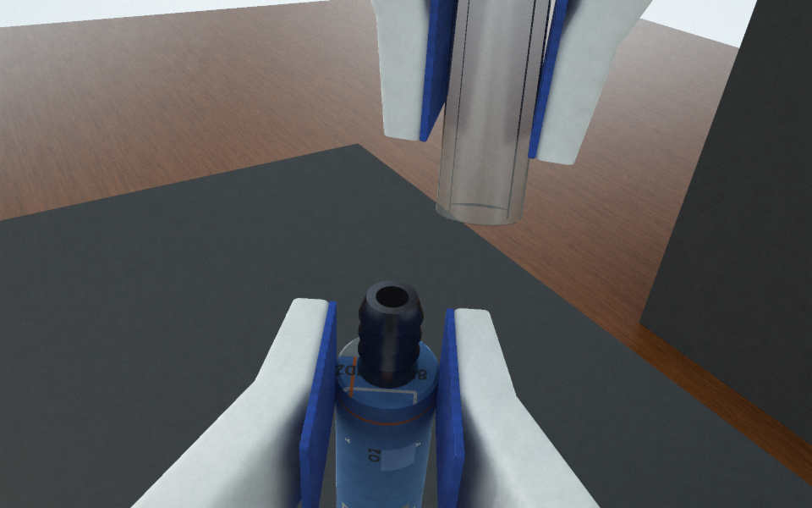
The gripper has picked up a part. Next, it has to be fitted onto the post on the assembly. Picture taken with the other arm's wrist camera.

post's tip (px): (392, 296)
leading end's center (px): (478, 213)
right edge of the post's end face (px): (418, 299)
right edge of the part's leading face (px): (521, 217)
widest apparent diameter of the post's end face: 52 px
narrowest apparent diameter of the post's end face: 33 px
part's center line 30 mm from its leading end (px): (498, 33)
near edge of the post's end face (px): (388, 313)
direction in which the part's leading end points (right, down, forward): [-0.07, 0.94, 0.33]
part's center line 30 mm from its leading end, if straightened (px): (505, 42)
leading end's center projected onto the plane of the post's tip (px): (476, 226)
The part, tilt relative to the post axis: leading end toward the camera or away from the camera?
toward
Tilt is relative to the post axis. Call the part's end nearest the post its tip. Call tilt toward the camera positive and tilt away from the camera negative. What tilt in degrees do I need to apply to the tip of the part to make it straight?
-16°
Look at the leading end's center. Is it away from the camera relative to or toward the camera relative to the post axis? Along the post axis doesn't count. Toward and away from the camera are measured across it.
away
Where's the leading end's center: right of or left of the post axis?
right
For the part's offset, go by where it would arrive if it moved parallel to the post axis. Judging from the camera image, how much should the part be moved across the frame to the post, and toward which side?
12.4 mm toward the left
